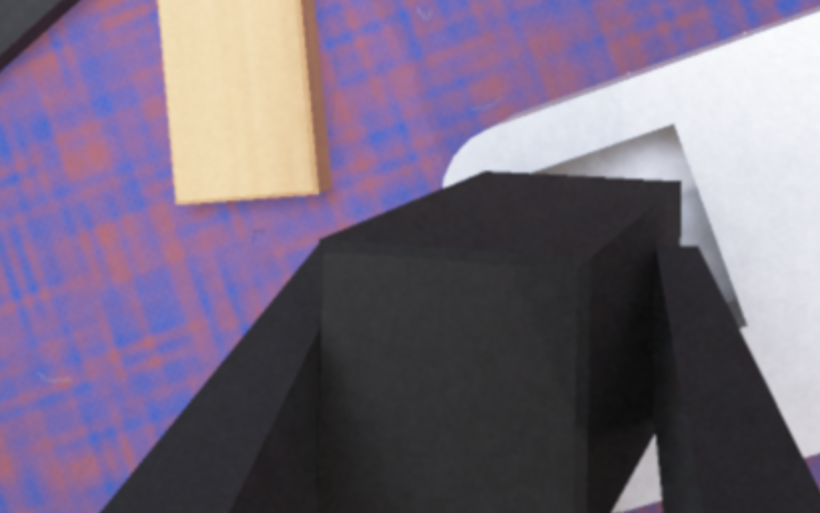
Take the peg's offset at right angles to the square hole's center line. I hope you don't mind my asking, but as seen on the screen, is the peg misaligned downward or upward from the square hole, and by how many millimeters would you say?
Upward, 1 mm
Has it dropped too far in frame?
No
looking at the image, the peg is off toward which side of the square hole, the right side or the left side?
the left side
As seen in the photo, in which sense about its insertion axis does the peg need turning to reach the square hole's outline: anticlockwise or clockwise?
anticlockwise
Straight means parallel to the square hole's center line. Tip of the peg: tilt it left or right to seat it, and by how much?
Left by 4°
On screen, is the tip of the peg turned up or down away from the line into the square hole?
down
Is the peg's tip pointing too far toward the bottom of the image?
Yes
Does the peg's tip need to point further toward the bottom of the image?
No
